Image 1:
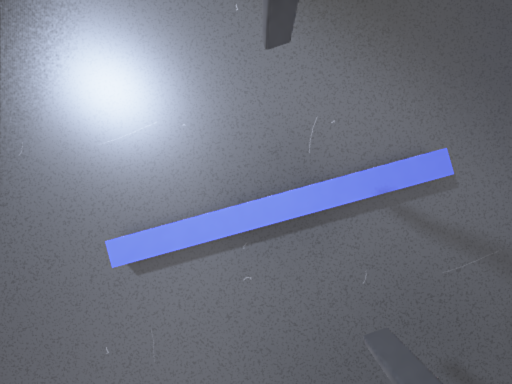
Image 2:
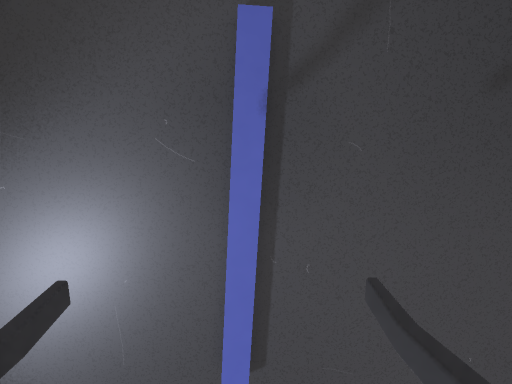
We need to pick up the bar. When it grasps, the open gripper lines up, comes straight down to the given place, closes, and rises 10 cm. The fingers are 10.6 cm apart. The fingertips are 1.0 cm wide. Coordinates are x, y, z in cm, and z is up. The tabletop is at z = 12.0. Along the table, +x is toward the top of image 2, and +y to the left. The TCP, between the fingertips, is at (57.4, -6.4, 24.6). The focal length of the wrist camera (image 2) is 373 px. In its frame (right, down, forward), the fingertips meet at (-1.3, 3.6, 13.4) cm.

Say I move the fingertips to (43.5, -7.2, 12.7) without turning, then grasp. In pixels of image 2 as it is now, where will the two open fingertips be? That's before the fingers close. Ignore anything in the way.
(174, 381) and (314, 378)

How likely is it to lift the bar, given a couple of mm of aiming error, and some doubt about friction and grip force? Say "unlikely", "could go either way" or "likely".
likely

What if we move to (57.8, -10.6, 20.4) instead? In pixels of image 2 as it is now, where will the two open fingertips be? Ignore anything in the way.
(202, 238) and (428, 236)

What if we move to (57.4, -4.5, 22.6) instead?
(44, 268) and (304, 266)

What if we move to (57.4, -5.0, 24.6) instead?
(29, 293) and (327, 290)

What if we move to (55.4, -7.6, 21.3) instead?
(135, 296) and (366, 293)

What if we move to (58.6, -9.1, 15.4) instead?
(185, 195) and (364, 195)
